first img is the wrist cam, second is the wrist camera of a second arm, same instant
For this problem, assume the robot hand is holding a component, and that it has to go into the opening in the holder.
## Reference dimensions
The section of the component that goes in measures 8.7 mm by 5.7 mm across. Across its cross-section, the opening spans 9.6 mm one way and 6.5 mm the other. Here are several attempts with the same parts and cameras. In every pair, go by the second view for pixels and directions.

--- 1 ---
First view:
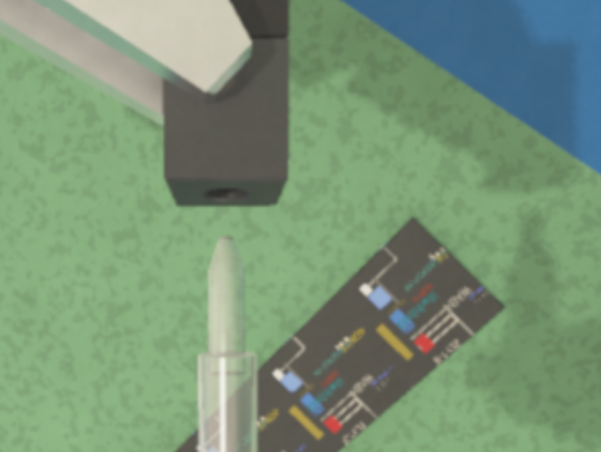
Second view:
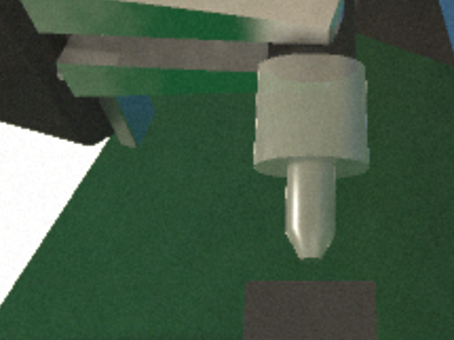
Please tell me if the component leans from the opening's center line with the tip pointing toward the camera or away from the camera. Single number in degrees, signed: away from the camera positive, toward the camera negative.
0
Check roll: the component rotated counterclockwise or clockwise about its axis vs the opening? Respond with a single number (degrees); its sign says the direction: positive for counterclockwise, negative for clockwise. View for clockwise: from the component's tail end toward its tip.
0
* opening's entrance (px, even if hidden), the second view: (310, 296)

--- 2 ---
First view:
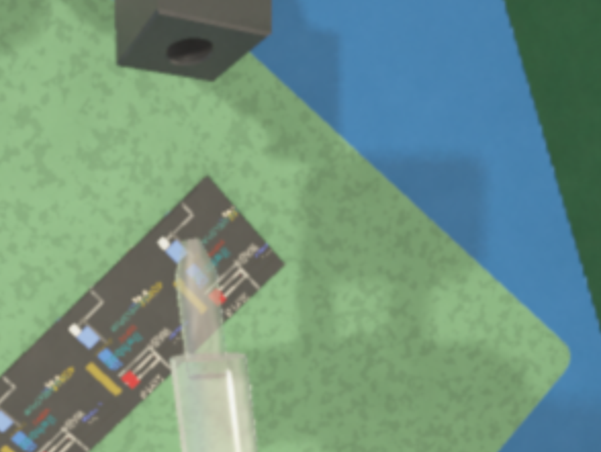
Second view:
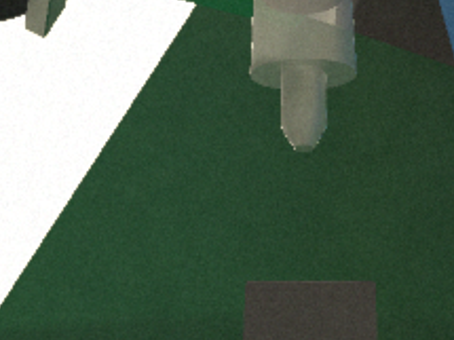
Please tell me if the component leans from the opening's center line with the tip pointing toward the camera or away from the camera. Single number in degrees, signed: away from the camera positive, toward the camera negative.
-7
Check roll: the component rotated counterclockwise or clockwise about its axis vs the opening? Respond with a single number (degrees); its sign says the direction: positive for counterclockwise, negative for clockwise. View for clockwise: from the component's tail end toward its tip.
-1
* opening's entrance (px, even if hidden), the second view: (310, 296)

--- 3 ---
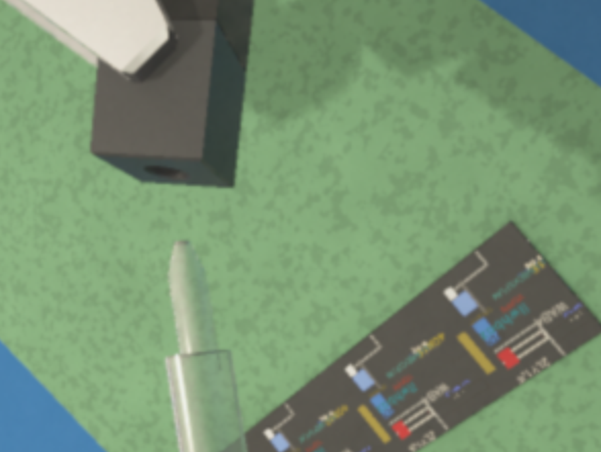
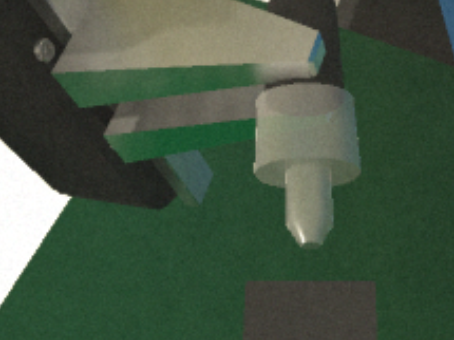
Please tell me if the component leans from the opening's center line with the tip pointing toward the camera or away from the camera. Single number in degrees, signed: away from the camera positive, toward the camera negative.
-16
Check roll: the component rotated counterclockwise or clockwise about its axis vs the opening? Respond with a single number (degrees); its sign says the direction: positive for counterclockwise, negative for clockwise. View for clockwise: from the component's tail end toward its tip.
0
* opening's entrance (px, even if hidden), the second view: (310, 296)

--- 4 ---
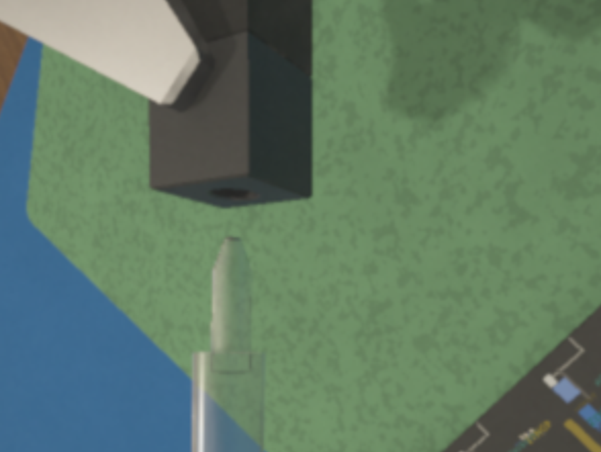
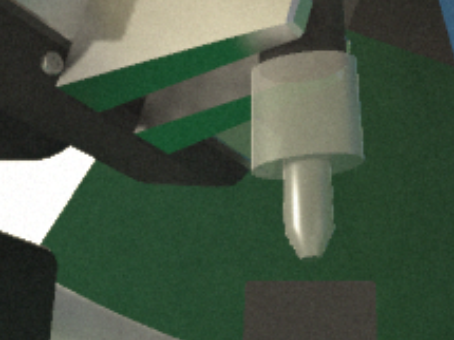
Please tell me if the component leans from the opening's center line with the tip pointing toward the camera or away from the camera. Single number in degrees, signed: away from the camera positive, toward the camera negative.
0
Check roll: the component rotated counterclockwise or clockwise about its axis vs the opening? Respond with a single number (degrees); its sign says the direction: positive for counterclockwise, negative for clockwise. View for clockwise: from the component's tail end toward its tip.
-11
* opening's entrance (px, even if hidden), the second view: (310, 296)
